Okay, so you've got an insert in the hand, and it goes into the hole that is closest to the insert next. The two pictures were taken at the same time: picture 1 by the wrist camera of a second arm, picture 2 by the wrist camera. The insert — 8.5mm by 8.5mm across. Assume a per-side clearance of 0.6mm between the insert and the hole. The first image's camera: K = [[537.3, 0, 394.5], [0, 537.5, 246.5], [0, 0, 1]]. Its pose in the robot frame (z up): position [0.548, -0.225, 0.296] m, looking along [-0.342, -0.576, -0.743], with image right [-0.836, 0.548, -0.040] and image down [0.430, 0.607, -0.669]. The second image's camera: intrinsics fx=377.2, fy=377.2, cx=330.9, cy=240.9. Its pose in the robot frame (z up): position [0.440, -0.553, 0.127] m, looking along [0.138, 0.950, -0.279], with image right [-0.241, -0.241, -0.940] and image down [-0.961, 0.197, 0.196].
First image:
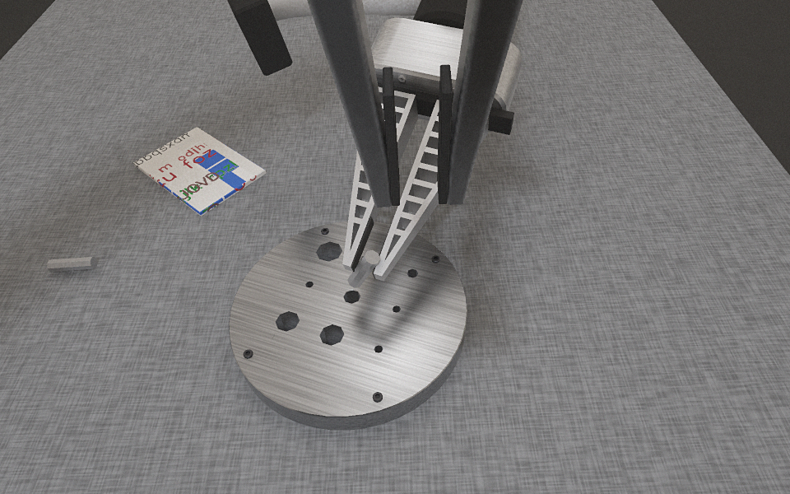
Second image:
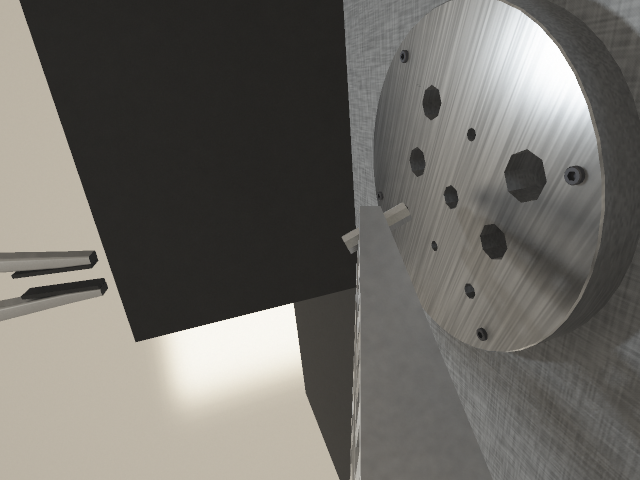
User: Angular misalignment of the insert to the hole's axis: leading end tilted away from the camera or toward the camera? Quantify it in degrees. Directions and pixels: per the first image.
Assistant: 15 degrees away
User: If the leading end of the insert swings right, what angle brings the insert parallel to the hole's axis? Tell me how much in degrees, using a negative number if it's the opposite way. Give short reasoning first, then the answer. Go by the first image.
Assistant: Leading end at x=354, y=281
30 mm back along its center line: x=372, y=257
If it were straight, that would be at x=349, y=247
The difference has a component of 20.7 px right
At about 1.83 px/mm, that's 20.7 / 1.83 = 11.3 mm
Its tail end leans asin(11.3 / 30) = 22° that way, so its leading end points left
Final answer: 22
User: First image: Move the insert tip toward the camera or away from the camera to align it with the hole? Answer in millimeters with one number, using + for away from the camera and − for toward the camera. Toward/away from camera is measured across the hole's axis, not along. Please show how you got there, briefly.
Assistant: The first image: leading end at x=354, y=281, hole at x=351, y=296
The second image: leading end at x=407, y=210, hole at x=450, y=197
Let g be the gap along the axis, d the offset away from the first image's camera, and s the offset to the right in the first image
s ≈ 3.2 mm
In the first image it looks 8.7 mm out along the axis: 0.61 g + 0.8 d - 0.01 s = 8.7
In the second image it looks 18.6 mm out along the axis: 0.82 g - 0.56 d + 0.11 s = 18.6
Solving: g = 19.5 mm, d = -4.0 mm
Final answer: 4.0
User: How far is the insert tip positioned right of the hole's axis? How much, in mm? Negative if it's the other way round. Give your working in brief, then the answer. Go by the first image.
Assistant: Leading end at x=354, y=281, hole at x=351, y=296
Gap along the axis ≈ 19.5 mm
Pushed straight in, it lands at x=357, y=300
Its miss has a component of 5.1 px right
Scale that way ≈ 1.62 px/mm
Offset = 5.1 / 1.62 = 3.1 mm
Final answer: 3.1
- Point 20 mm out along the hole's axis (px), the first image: x=348, y=276
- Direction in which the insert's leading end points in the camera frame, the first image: [-0.38, 0.48, 0.79]
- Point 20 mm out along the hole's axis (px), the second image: x=410, y=204
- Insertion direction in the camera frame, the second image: [0.94, -0.20, 0.28]
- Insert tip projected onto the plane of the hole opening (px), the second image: x=445, y=203
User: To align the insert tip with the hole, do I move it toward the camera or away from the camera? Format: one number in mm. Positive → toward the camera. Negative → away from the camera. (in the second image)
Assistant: 4.5
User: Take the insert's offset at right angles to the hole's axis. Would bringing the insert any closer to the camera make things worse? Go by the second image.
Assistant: No
